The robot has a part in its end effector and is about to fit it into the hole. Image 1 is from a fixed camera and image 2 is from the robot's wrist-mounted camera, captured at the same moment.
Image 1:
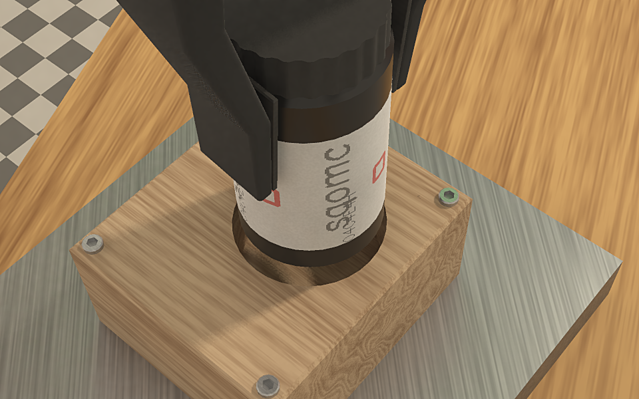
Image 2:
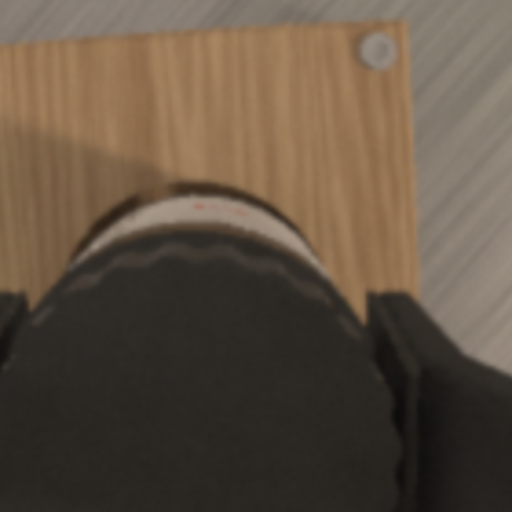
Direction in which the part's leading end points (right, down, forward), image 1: [0.02, 0.59, 0.80]
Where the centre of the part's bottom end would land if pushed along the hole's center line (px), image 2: (200, 320)
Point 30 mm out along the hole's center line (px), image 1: (305, 159)
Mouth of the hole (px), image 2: (193, 320)
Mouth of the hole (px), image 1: (309, 219)
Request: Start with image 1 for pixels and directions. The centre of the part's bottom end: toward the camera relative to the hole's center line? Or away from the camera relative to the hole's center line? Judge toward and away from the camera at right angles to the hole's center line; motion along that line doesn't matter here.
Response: Away
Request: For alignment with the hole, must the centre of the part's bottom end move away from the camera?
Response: No
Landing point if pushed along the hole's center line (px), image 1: (311, 217)
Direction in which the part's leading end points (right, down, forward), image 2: [0.00, -0.20, 0.98]
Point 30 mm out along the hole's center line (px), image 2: (189, 353)
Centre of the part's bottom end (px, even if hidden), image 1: (311, 209)
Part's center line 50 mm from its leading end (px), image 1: (306, 98)
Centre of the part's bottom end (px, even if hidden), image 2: (200, 324)
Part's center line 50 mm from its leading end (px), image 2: (195, 389)
